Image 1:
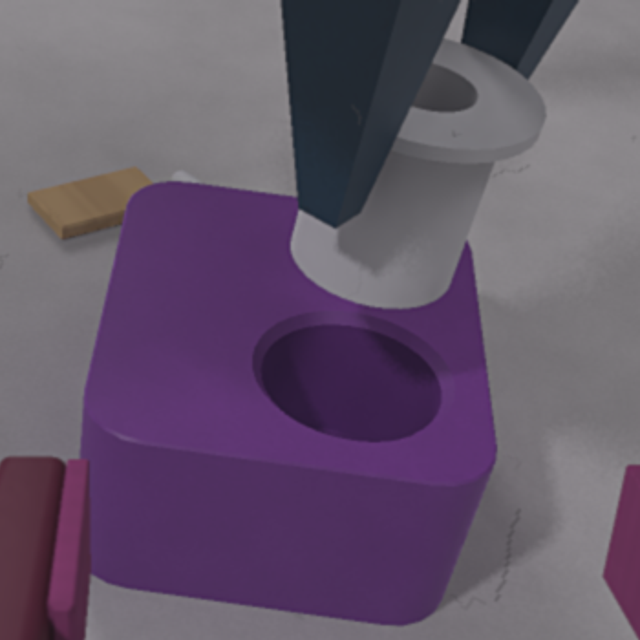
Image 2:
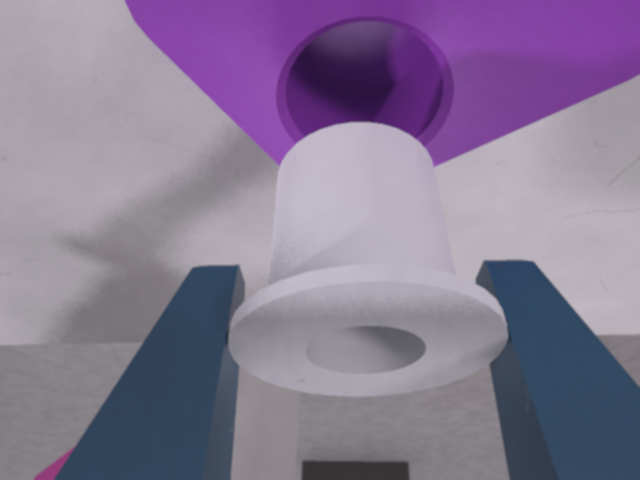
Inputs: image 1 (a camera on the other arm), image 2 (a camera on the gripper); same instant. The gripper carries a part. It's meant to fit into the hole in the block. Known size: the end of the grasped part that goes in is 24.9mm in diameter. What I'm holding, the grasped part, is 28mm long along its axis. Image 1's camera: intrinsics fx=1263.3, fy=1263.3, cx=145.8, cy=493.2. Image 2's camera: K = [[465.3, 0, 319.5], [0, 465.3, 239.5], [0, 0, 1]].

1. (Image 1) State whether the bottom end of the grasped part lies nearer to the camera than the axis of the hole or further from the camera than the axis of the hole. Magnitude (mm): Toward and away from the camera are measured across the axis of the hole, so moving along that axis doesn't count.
nearer, 1 mm
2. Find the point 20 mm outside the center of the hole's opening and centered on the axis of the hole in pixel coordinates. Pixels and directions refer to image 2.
(366, 176)
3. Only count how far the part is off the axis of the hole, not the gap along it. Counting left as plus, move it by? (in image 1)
-2 mm
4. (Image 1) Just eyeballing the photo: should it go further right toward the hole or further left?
It should go further right.
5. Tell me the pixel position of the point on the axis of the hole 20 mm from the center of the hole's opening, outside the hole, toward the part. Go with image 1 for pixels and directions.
(379, 272)
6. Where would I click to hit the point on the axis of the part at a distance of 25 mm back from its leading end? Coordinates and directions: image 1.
(417, 107)
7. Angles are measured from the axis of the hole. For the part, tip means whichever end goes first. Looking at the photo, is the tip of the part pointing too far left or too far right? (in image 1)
It's pointing too far left.
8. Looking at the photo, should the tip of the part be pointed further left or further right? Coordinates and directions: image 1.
It should be pointed further right.
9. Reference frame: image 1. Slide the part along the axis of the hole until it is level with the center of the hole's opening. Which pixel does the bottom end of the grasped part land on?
(341, 374)
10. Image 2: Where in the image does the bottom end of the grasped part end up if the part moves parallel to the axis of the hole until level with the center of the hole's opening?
(353, 99)
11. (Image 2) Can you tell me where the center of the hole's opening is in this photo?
(363, 103)
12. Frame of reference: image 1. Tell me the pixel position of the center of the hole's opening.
(353, 372)
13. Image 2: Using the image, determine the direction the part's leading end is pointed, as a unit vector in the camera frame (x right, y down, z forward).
[0.00, -0.80, 0.59]
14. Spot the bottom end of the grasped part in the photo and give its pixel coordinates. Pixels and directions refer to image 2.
(355, 184)
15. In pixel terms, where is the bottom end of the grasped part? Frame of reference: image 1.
(371, 258)
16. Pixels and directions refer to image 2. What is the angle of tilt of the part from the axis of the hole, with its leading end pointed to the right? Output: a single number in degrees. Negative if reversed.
-2
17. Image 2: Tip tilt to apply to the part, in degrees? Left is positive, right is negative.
-2°
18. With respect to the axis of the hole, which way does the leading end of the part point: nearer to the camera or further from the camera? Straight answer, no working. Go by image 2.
nearer
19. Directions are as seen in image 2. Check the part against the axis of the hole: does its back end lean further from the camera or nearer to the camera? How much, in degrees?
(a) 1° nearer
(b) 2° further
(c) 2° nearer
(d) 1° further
b
